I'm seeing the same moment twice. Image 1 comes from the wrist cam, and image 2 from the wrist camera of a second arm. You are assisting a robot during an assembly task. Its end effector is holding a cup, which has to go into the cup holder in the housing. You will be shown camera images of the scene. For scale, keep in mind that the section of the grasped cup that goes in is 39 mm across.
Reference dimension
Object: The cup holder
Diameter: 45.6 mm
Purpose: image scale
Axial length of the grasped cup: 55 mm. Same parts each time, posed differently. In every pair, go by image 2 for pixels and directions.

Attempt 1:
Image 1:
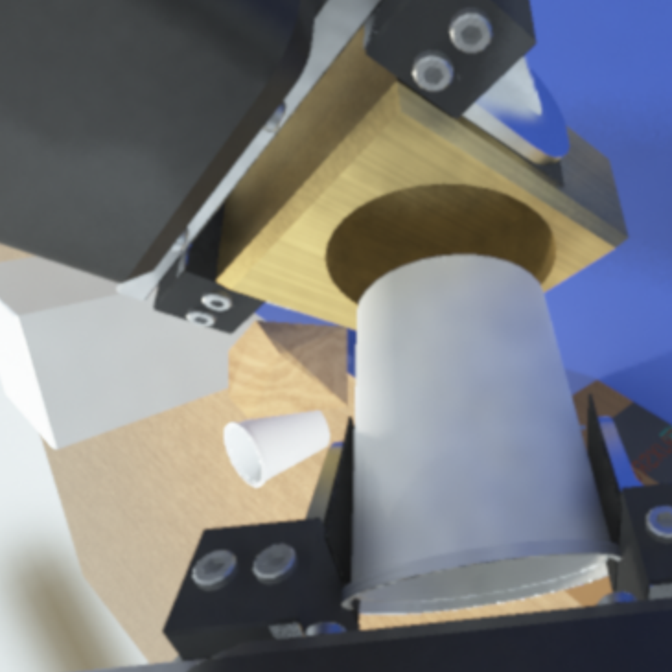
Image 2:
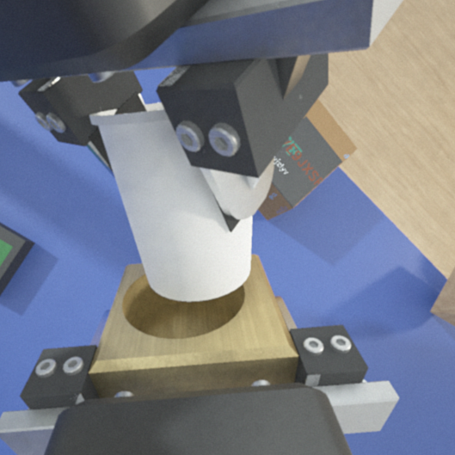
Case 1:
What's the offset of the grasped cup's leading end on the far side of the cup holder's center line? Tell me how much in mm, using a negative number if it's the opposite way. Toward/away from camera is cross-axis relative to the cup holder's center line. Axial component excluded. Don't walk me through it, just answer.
6.8

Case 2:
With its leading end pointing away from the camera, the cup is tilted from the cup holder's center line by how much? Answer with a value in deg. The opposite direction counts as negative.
-1
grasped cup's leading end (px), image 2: [198, 269]
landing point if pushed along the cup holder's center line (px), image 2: [199, 281]
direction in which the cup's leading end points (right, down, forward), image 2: [0.11, 0.84, 0.54]
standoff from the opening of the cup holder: 5.7 mm

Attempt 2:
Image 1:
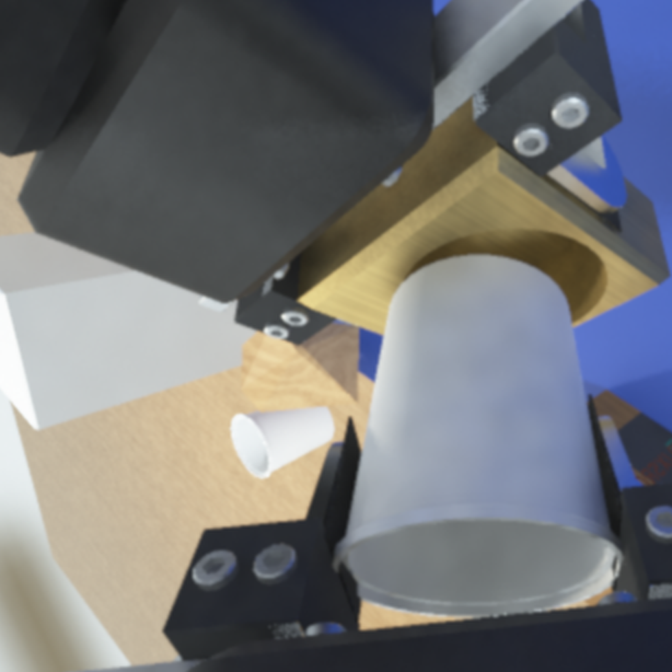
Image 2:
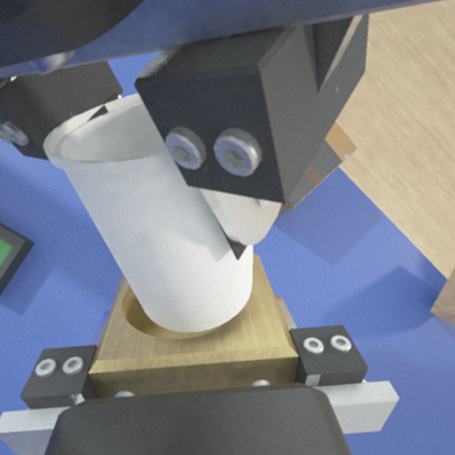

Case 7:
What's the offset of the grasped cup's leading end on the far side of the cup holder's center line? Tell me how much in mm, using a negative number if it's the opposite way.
-4.1

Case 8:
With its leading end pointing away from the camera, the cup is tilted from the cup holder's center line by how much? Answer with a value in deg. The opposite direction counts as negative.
10
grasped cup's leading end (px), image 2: [195, 284]
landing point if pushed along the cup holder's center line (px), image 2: [196, 298]
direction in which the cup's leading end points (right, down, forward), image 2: [0.15, 0.71, 0.69]
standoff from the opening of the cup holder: 6.2 mm

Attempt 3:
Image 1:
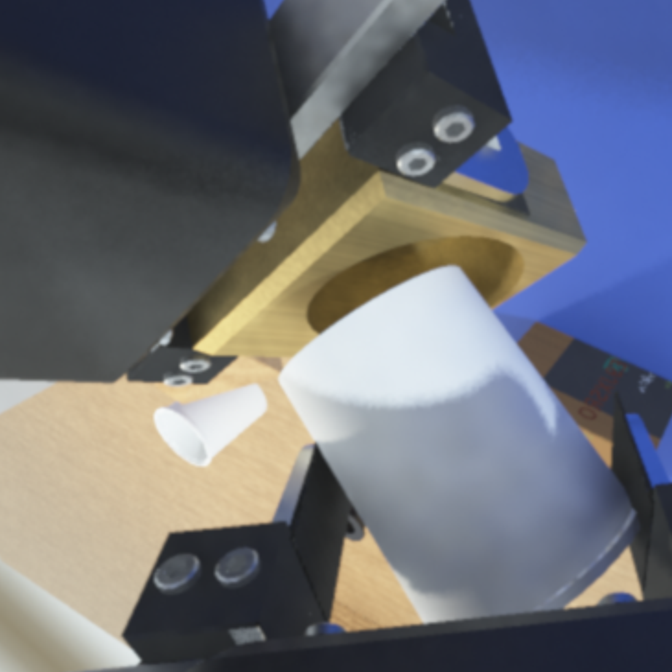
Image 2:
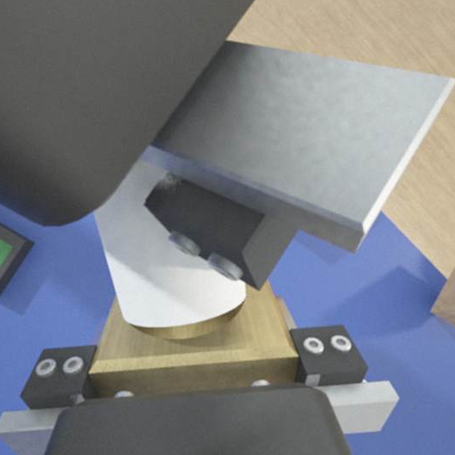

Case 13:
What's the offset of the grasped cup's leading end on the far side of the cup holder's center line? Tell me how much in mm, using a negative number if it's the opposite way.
-13.4

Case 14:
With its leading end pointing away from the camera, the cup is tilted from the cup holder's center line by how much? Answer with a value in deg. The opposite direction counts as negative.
-21
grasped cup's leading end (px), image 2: [184, 300]
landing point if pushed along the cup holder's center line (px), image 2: [186, 317]
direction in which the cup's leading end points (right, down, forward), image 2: [0.15, 0.96, 0.21]
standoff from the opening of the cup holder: 7.2 mm
